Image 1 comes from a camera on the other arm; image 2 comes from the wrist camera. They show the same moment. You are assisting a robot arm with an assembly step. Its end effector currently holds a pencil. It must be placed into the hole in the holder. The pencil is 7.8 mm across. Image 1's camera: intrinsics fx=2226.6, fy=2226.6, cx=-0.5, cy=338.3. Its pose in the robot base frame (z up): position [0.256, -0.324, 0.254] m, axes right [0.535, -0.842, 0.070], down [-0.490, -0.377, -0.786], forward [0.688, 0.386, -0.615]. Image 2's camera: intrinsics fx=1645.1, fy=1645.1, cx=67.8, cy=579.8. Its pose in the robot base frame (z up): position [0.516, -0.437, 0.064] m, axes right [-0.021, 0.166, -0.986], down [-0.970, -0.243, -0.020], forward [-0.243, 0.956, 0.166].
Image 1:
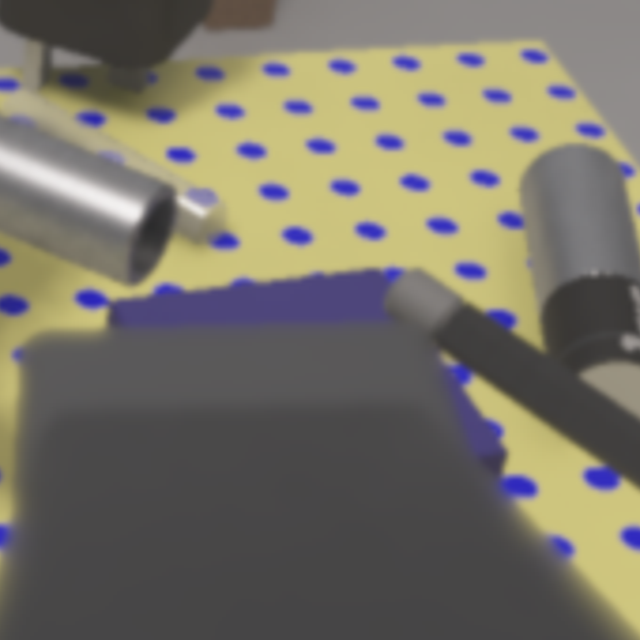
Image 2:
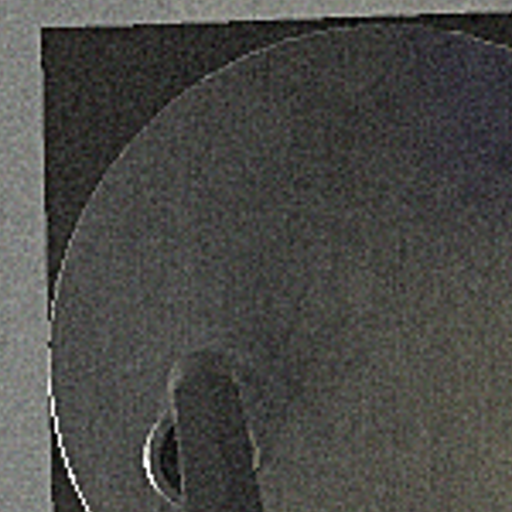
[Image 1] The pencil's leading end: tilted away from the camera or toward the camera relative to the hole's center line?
away
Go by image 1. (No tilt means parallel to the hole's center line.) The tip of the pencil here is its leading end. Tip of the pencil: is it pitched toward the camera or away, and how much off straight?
Away, 4°
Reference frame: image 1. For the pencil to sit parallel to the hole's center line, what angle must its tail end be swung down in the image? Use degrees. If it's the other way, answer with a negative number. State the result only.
-12
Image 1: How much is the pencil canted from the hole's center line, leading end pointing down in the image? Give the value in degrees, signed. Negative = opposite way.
-12
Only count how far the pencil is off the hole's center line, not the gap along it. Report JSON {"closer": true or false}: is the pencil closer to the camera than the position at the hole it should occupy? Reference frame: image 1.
{"closer": false}
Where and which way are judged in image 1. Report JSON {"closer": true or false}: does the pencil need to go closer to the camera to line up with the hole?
{"closer": true}
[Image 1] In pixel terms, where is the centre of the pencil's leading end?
(397, 287)
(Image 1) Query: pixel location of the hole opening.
(153, 237)
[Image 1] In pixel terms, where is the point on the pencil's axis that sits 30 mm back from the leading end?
(583, 415)
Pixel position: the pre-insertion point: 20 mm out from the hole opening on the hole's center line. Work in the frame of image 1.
(286, 292)
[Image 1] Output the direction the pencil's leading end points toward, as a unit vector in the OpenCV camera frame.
[-0.72, -0.56, 0.42]
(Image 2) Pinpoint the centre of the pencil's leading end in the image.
(202, 380)
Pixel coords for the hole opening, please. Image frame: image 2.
(200, 457)
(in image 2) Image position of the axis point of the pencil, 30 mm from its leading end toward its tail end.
(216, 473)
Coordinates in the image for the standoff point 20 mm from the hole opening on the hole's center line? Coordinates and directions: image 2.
(186, 485)
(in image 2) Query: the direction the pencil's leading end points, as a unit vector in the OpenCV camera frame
[0.03, -0.41, 0.91]
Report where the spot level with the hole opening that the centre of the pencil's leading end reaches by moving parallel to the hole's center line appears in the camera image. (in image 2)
(222, 351)
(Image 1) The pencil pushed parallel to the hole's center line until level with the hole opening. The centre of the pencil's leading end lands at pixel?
(200, 207)
